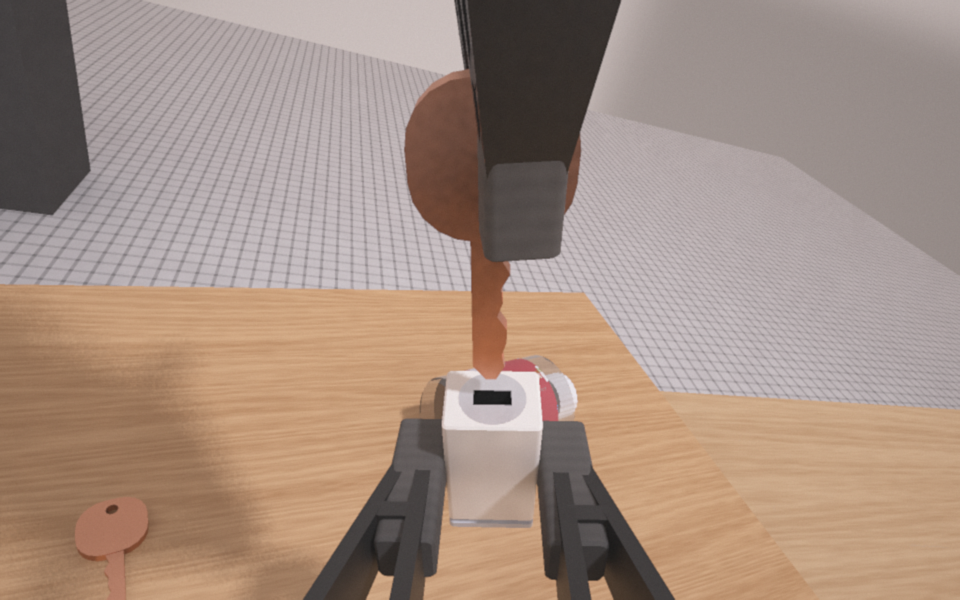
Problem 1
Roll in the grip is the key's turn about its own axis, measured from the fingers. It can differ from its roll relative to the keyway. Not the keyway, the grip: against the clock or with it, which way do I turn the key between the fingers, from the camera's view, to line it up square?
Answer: against
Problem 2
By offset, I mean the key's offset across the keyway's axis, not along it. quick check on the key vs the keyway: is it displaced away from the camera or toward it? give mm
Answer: away from the camera, 1.2 mm
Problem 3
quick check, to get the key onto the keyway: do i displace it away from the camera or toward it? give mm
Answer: toward the camera, 1.2 mm
